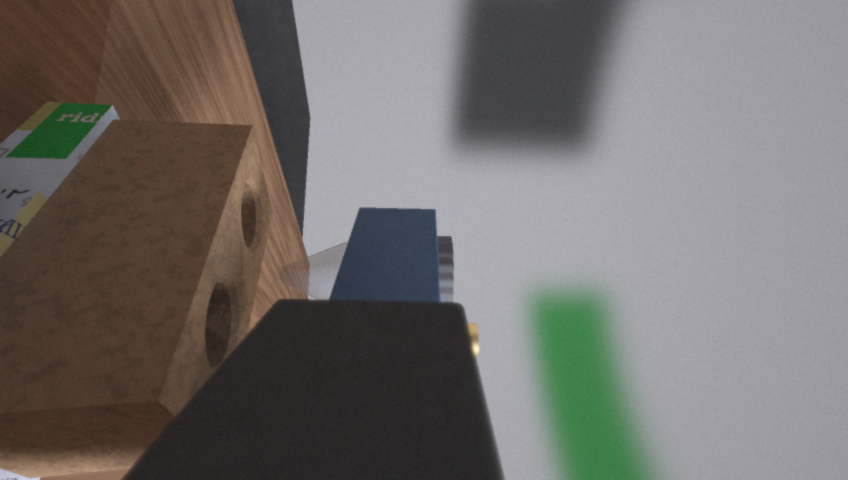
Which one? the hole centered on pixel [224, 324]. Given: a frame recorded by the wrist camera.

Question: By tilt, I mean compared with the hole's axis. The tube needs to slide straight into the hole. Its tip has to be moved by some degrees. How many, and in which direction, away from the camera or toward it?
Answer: 9.1 degrees, toward the camera.

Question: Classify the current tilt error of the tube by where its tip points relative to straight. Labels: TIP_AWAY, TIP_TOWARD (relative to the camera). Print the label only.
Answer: TIP_AWAY

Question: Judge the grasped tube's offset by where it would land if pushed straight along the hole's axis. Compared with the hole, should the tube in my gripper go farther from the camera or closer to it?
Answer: It should go closer to the camera.

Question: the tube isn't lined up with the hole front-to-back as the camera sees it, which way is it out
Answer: back, away from the camera
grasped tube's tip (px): [283, 274]
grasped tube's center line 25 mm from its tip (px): [364, 276]
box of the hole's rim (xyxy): [208, 282, 237, 367]
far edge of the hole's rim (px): [237, 321]
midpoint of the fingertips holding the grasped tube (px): [398, 267]
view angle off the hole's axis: 72.2°
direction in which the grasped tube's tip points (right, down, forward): [-1.00, -0.02, -0.01]

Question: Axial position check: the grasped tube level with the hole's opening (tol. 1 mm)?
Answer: no
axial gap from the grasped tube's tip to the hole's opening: 12 mm
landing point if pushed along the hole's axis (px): [240, 275]
